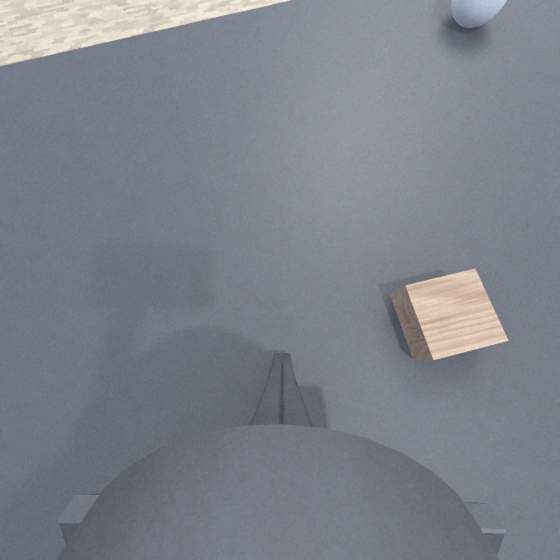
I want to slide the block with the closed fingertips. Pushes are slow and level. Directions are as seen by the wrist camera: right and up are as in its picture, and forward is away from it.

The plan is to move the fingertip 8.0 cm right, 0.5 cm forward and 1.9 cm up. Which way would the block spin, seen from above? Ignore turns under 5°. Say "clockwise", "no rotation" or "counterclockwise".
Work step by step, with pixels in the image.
The push goes from (282, 356) to (432, 318).
In the image, it goes mostly right.
The center of mass is at (443, 315). Projected to the push's height, it's at (438, 316).
The push's line passes through the center of mass.
Pushing right, through the center of mass, slides it with almost no turn.
Answer: no rotation

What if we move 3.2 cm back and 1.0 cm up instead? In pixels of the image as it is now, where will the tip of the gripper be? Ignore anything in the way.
(282, 352)

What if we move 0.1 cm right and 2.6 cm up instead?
(284, 304)

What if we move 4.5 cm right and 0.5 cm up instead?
(369, 346)

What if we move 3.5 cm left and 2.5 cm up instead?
(213, 307)
